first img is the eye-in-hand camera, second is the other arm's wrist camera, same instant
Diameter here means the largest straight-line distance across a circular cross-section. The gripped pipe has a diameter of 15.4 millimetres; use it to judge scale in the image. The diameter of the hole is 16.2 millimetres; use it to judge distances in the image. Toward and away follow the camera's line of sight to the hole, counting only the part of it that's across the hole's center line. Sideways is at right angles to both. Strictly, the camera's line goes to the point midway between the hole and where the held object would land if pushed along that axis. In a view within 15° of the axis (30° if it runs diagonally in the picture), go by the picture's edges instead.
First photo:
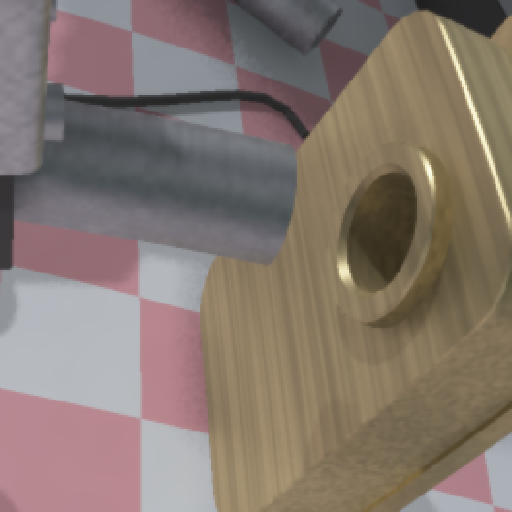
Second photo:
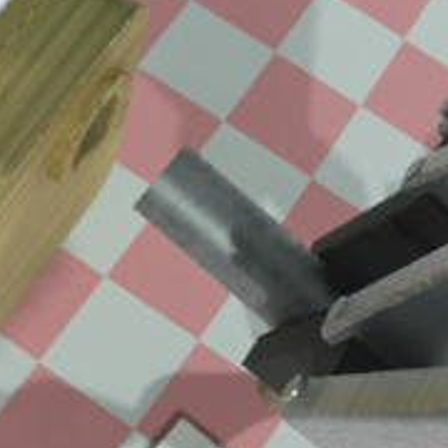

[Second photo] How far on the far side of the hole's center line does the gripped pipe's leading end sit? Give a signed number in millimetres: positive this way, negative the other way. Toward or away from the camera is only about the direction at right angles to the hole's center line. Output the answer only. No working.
+1

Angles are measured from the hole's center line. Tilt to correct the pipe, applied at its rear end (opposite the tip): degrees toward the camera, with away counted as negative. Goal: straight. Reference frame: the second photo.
7°

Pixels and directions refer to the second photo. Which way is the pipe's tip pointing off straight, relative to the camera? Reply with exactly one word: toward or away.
toward

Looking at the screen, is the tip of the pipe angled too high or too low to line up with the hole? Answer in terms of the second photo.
Too high

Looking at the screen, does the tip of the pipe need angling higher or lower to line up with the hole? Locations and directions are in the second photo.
Lower
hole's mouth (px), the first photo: (375, 230)
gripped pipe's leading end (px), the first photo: (276, 204)
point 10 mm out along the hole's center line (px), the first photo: (309, 208)
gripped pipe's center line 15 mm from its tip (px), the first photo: (157, 180)
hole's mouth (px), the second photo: (98, 131)
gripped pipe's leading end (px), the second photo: (159, 175)
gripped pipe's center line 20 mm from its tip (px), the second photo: (241, 246)
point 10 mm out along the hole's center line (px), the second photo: (143, 159)
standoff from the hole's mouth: 14 mm
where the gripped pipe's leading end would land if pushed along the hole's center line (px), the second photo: (95, 136)
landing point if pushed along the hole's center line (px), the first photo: (369, 233)

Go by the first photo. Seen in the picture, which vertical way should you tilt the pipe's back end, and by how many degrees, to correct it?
Up, 4°

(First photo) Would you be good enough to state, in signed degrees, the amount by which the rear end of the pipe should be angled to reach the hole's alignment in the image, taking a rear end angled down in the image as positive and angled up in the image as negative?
-4°
